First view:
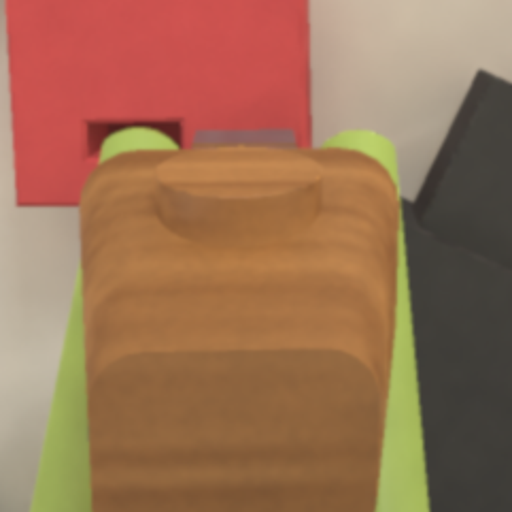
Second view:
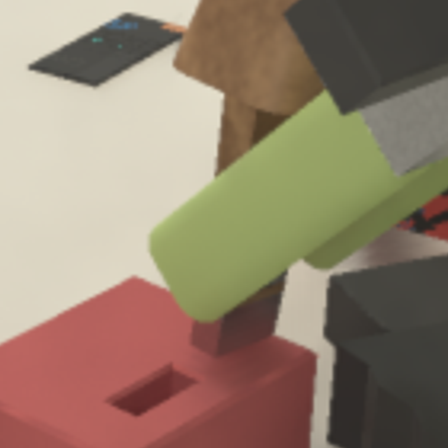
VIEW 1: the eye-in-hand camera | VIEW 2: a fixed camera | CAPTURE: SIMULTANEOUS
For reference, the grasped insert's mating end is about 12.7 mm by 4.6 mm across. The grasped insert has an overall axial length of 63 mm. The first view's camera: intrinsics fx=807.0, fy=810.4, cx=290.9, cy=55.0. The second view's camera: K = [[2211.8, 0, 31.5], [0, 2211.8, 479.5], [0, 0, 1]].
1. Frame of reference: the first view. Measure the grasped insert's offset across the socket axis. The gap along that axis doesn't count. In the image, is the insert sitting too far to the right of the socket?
Yes
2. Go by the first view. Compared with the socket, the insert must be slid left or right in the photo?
Left
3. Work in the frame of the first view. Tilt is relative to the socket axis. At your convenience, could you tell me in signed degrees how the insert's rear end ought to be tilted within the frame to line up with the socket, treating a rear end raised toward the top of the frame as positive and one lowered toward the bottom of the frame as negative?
+4°
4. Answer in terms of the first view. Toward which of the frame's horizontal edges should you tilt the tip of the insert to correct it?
Toward the bottom edge
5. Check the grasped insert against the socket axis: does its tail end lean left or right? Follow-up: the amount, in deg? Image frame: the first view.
Right, 6 deg
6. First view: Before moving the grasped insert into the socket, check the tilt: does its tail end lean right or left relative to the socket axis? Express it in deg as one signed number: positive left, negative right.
-6
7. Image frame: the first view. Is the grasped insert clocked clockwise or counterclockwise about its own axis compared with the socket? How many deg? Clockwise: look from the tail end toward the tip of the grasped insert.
Clockwise, 2 deg
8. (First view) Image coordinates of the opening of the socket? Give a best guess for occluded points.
[133, 140]
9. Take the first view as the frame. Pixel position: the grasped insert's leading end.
[244, 145]
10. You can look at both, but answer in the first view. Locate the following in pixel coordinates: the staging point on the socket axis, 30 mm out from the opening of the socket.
[54, 199]
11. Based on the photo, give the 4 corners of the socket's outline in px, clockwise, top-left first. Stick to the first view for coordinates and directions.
[85, 123], [180, 122], [181, 157], [86, 158]
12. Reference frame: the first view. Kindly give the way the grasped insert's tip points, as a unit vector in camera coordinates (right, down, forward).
[-0.05, -0.16, 0.99]
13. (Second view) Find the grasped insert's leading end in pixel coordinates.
[231, 340]
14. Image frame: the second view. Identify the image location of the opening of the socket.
[154, 389]
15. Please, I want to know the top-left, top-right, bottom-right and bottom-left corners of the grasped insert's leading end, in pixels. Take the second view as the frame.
[191, 345], [248, 323], [272, 336], [215, 358]
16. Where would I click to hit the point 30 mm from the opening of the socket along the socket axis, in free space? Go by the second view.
[163, 179]
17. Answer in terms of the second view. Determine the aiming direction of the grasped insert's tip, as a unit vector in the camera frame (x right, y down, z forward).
[-0.13, 0.85, 0.51]
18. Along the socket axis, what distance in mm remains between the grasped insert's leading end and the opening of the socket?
1.3 mm
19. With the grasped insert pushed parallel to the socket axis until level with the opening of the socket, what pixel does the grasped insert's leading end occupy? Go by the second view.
[231, 349]
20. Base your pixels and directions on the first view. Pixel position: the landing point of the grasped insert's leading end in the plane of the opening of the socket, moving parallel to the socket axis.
[246, 143]
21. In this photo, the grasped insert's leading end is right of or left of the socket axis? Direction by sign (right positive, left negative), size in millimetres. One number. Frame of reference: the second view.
9.9
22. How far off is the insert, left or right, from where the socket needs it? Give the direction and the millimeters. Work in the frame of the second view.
9.9 mm right
